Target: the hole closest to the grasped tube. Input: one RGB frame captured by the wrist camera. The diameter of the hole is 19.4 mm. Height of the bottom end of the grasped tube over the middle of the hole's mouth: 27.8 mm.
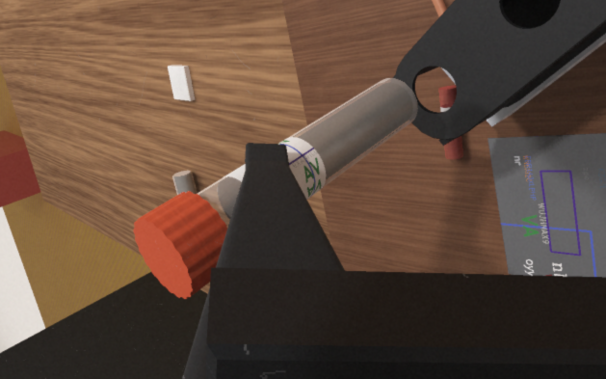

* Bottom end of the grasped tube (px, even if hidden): (396, 101)
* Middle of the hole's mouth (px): (433, 90)
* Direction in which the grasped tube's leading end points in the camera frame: [0.70, -0.46, 0.55]
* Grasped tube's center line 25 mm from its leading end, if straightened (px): (353, 121)
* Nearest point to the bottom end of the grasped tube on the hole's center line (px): (394, 108)
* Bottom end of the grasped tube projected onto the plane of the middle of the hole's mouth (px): (435, 83)

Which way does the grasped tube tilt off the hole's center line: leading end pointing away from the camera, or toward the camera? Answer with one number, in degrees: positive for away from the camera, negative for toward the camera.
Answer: -3

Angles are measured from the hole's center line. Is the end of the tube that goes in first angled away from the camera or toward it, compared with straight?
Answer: toward

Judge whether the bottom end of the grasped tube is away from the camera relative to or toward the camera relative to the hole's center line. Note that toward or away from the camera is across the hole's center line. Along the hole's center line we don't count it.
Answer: Toward
